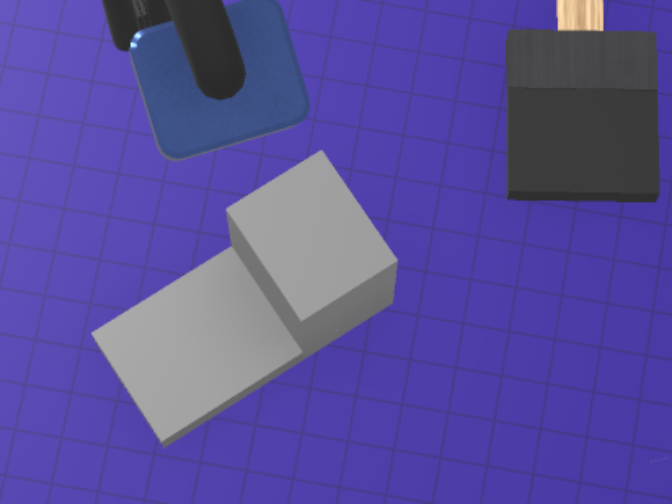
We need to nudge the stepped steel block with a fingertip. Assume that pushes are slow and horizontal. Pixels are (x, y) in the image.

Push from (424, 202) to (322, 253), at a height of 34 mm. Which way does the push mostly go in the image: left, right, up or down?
left

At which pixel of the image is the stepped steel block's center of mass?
(284, 279)

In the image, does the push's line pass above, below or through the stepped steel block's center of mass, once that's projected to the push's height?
Through it

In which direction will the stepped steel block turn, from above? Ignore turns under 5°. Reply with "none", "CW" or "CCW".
none
